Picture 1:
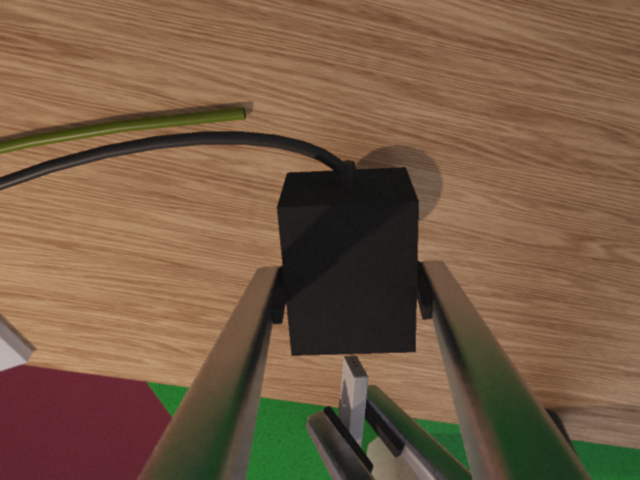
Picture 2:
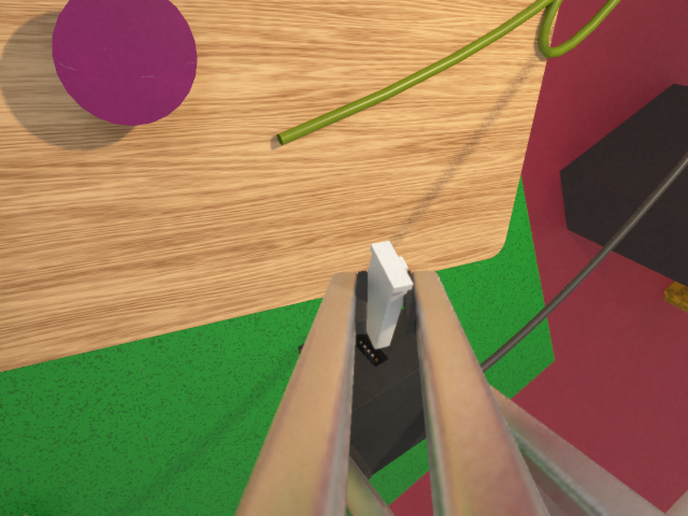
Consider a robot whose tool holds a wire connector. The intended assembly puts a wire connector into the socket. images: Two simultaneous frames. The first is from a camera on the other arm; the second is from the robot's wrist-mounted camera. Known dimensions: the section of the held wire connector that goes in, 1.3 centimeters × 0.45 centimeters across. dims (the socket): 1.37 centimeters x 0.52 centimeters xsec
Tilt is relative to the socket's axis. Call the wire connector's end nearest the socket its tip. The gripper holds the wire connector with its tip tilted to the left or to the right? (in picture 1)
The tip is tilted to the right.

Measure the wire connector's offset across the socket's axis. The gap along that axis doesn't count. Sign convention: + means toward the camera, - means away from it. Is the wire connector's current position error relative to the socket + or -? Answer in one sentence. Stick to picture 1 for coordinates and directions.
The error is +.

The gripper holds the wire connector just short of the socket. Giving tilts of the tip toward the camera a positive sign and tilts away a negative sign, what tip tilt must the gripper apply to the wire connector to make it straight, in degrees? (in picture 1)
+9°

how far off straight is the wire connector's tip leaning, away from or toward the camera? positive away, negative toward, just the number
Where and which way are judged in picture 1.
+9°
